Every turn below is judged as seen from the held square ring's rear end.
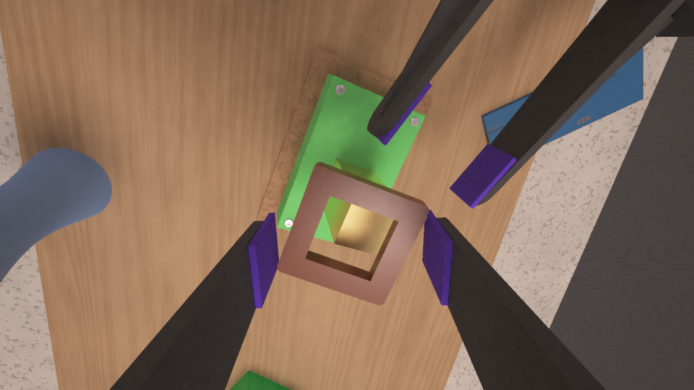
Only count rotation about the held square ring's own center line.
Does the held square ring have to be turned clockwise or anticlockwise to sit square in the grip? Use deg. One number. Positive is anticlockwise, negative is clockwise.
23

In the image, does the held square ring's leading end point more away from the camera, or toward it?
away
